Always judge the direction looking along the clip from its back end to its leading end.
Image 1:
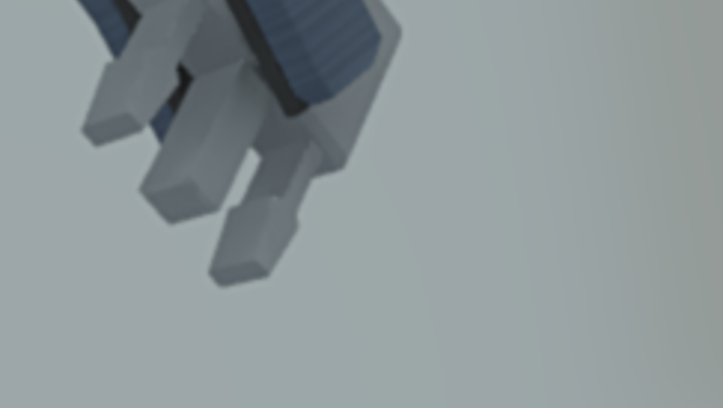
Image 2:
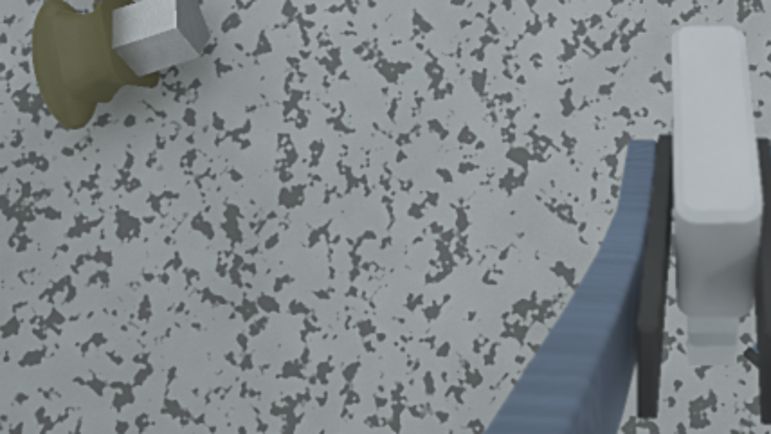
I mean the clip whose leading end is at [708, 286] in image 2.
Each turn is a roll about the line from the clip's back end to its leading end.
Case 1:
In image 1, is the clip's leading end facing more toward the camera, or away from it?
Toward

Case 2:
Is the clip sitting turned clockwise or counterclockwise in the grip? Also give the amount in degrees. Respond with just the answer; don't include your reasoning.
Counterclockwise, 4°
